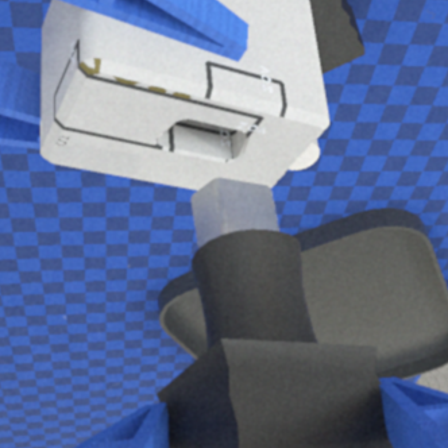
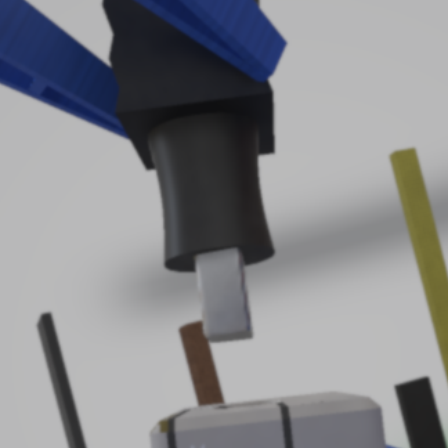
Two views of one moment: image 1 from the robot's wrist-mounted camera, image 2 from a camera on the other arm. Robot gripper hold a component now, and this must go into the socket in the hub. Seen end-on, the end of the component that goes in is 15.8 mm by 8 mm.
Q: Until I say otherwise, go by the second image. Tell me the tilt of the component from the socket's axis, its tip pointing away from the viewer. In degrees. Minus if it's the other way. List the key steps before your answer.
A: If it were straight, the component would be seen about 93° from end-on
It's seen about 96° from end-on
Its tail end leans 96 - 93 = 3° away from the viewer, so its tip points toward the viewer
=> -3

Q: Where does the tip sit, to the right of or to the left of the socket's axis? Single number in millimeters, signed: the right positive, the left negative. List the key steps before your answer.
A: Tip at (230, 337), socket at (247, 404)
Gap along the axis ≈ 11.8 mm
Pushed straight in, it lands at (237, 404)
Its miss has a component of 9.9 px to the left
Scale that way ≈ 5.82 px/mm
Offset = 9.9 / 5.82 = 1.7 mm
=> -1.7

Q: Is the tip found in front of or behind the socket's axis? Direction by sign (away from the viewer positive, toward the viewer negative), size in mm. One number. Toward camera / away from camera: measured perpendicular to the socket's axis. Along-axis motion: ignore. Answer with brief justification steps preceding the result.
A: The second image: tip at (230, 337), socket at (247, 404)
The first image: tip at (234, 191), socket at (205, 141)
Let g be the gap along the axis, d the offset away from the second image's camera, and s the offset to the right in the second image
s ≈ -1.7 mm
In the second image it looks 11.9 mm out along the axis: 1.0 g + 0.03 d = 11.9
In the first image it looks 4.7 mm across the axis (right is positive): 0.9 d - 0.44 s = 4.7
Solving: g = 11.8 mm, d = 4.4 mm
=> 4.4

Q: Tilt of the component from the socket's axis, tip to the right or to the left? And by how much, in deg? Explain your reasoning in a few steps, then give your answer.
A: Tip at (230, 337)
50 mm back along its center line: (193, 63)
If it were straight, that would be at (199, 56)
The difference has a component of 6.2 px to the left
At about 5.63 px/mm, that's 6.2 / 5.63 = 1.1 mm
Its tail end leans asin(1.1 / 50) = 1° that way, so its tip points to the right
=> right, 1 deg
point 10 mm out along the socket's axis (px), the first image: (209, 184)
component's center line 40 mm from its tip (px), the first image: (268, 389)
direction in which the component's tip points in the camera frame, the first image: [-0.17, -0.90, 0.39]
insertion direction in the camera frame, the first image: [-0.12, -0.91, 0.40]
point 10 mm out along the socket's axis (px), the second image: (241, 345)
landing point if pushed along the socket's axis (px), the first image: (229, 141)
